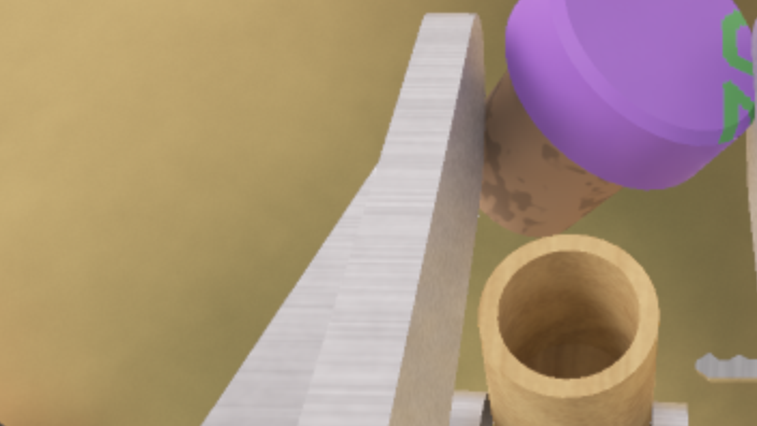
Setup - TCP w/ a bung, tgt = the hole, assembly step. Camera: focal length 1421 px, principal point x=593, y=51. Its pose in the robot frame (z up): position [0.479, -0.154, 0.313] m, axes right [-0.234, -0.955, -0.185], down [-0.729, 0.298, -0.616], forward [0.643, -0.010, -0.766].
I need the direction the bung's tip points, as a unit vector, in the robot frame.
[0.15, 0.66, -0.74]
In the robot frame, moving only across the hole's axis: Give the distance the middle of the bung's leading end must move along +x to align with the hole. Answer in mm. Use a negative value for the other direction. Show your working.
Move right ≈ 4.4 mm, along [-0.16, -0.97, -0.18]
Move farther from the camera ≈ 0.1 mm, along [0.98, -0.17, 0.03]
x: 4.4 × -0.16 + 0.1 × 0.98 = -0.6 mm
So: -0.6
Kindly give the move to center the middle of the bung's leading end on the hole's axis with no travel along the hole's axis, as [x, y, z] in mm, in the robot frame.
[-0.7, -4.3, -0.8]
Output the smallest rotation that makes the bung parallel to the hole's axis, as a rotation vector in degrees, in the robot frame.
[-31, 6, -1]
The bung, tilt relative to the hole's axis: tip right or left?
Left
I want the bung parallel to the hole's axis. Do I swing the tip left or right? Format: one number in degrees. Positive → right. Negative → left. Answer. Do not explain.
+32
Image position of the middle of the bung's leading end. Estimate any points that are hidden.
x=521, y=171
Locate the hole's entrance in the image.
x=568, y=312
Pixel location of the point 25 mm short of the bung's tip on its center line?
x=650, y=43
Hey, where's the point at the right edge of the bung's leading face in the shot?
x=583, y=188
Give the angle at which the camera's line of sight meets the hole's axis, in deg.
28°
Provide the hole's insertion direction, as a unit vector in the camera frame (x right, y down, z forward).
[0.00, 0.61, 0.79]
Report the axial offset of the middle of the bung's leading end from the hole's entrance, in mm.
32.7 mm
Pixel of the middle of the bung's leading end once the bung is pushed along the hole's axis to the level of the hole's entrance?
x=533, y=315
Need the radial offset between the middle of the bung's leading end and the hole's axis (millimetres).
4.4 mm
